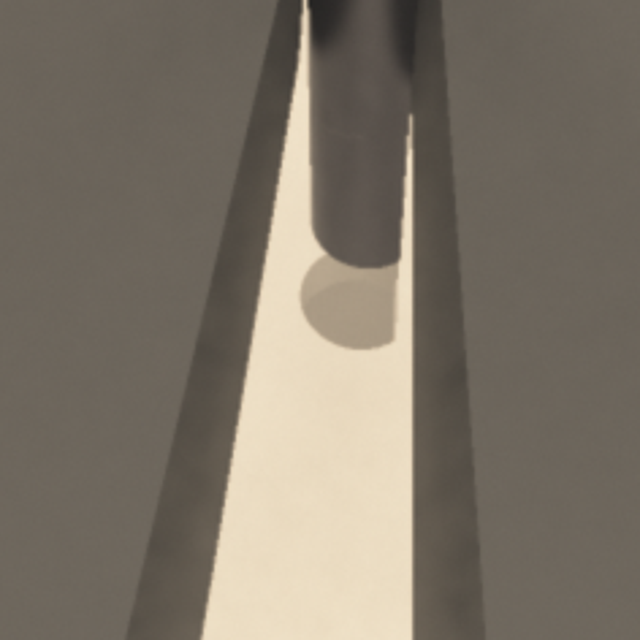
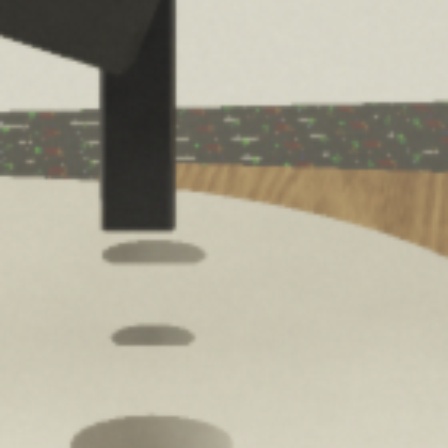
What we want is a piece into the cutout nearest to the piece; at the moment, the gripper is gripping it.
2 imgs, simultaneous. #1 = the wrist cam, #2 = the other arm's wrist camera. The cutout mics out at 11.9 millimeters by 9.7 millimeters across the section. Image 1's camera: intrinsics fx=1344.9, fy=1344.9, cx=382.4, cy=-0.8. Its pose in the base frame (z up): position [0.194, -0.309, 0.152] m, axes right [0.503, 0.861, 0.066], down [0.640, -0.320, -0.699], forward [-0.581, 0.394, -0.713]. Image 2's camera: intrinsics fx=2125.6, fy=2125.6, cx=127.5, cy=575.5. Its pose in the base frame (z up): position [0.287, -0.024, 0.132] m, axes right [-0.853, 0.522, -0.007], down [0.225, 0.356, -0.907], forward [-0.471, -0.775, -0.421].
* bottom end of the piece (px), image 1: (369, 219)
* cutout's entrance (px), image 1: (360, 296)
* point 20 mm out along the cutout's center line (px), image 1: (372, 173)
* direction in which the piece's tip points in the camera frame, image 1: [-0.03, 0.70, 0.71]
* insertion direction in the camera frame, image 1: [-0.07, 0.70, 0.71]
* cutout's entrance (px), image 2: (152, 337)
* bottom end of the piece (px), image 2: (137, 227)
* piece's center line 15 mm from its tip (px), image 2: (137, 118)
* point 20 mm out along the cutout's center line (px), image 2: (152, 199)
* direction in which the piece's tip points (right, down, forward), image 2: [0.00, 0.92, 0.39]
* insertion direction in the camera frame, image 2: [0.01, 0.91, 0.42]
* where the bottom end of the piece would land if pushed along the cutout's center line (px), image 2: (138, 337)
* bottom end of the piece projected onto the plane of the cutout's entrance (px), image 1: (359, 314)
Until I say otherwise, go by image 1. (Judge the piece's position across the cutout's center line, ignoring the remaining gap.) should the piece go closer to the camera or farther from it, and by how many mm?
farther from the camera, 2.0 mm
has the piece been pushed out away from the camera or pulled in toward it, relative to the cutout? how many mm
pulled in toward the camera, 2.0 mm
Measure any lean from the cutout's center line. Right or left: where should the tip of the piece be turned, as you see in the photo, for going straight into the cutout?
left
